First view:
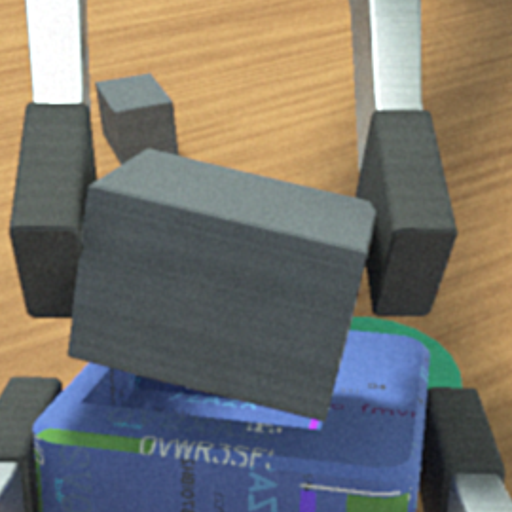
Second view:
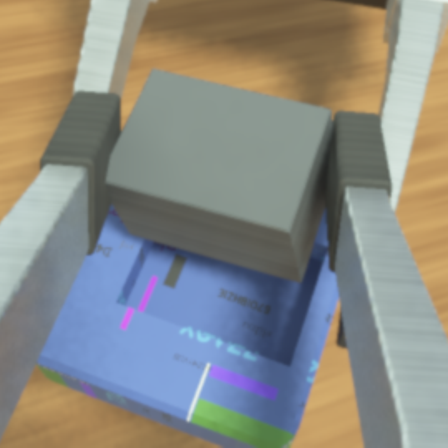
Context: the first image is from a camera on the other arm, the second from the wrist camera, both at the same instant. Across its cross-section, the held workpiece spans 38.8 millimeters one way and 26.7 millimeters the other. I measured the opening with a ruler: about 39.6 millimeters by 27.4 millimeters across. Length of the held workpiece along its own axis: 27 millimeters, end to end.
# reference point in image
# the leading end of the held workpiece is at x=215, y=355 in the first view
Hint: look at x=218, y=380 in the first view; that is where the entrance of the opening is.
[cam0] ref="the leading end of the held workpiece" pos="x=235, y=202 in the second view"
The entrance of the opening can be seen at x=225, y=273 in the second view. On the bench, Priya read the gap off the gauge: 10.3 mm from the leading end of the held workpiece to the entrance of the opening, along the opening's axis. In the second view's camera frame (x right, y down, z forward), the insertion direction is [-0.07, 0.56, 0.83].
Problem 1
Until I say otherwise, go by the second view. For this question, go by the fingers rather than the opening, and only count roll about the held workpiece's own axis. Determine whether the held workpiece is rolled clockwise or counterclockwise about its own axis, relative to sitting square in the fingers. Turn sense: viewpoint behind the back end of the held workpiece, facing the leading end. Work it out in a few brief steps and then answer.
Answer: Across its leading end, its midline runs from x=155, y=180 to x=320, y=224
Square in the fingers, that would run from x=148, y=201 to x=324, y=202
So it's rolled about 15° clockwise
Final answer: Clockwise
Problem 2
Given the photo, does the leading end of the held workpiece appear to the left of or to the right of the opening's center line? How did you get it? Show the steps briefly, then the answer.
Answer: Leading end at x=235, y=202, opening at x=225, y=273
Gap along the axis ≈ 10.3 mm
Pushed straight in, it lands at x=234, y=219
Its miss has a component of 8.6 px right
Scale that way ≈ 4.46 px/mm
Offset = 8.6 / 4.46 = 1.9 mm
Final answer: Right
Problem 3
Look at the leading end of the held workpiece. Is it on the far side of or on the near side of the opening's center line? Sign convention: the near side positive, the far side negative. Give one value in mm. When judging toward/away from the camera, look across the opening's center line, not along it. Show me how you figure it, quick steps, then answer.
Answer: The second view: leading end at x=235, y=202, opening at x=225, y=273
The first view: leading end at x=215, y=355, opening at x=218, y=380
Let g be the gap along the axis, d the offset away from the second view's camera, and s the offset to the right in the second view
s ≈ 1.9 mm
In the second view it looks 15.0 mm out along the axis: 0.31 g + 0.95 d - 0.02 s = 15.0
In the first view it looks 3.9 mm out along the axis: 0.9 g - 0.42 d - 0.05 s = 3.9
Solving: g = 10.3 mm, d = 12.5 mm
Final answer: -12.5
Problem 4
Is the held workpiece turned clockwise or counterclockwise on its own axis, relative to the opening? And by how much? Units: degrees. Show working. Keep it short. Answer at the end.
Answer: Across its leading end, its midline runs from x=155, y=180 to x=320, y=224
Matched to the opening, that would run from x=155, y=180 to x=319, y=225
So it's rolled about 1° counterclockwise
Final answer: Counterclockwise, 1°
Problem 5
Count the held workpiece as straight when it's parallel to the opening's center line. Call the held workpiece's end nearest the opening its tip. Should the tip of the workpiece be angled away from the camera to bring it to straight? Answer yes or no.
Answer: yes
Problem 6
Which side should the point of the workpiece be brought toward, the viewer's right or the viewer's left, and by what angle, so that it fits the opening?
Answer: The viewer's left, 9°
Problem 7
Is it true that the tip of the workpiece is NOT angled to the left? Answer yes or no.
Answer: yes
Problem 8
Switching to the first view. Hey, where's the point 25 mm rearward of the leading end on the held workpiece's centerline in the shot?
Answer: x=243, y=204
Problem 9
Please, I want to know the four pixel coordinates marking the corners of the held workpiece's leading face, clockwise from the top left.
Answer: x=124, y=297, x=344, y=352, x=324, y=423, x=66, y=358
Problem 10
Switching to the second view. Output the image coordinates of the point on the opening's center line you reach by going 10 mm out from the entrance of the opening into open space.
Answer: x=225, y=258
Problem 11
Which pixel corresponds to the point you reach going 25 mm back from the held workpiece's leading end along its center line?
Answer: x=217, y=147
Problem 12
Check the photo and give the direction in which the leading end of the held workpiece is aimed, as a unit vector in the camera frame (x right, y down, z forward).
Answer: [0.09, 0.59, 0.80]
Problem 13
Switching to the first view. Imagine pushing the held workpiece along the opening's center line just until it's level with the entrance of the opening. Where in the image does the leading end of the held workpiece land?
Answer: x=214, y=413
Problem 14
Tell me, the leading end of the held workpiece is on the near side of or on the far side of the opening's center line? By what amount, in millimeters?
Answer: Near side, 12.6 mm
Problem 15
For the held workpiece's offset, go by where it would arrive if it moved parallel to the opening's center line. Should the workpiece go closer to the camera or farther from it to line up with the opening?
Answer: Farther
